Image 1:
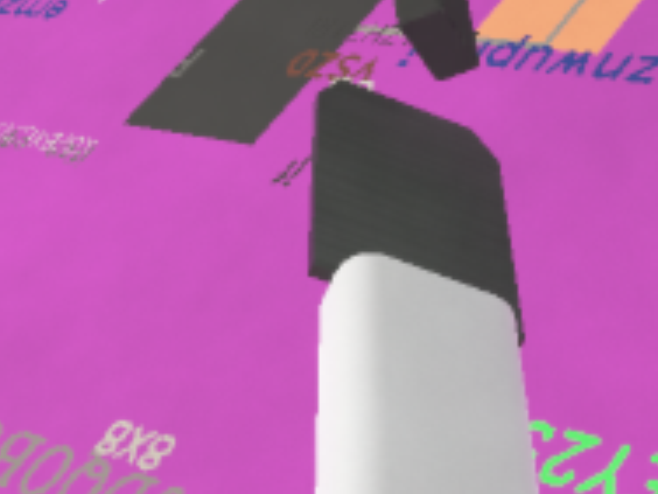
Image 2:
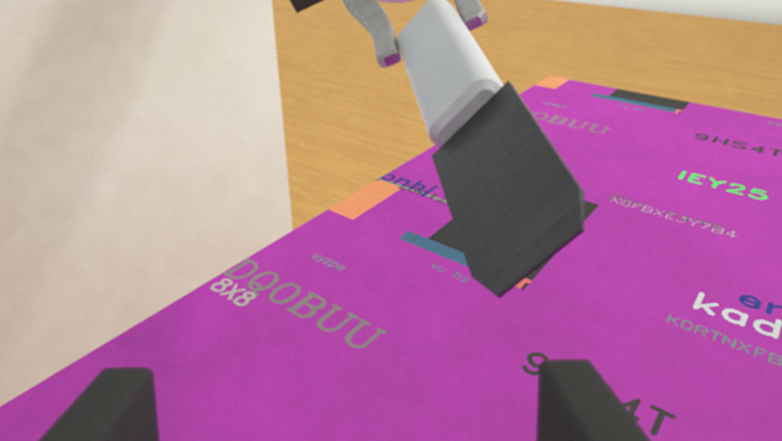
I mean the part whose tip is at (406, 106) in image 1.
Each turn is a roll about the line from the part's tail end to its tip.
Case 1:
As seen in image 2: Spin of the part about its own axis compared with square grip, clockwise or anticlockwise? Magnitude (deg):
25° anticlockwise

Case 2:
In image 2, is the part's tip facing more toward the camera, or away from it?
Toward

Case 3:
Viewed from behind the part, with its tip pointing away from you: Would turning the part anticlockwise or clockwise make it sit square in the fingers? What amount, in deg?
25° anticlockwise
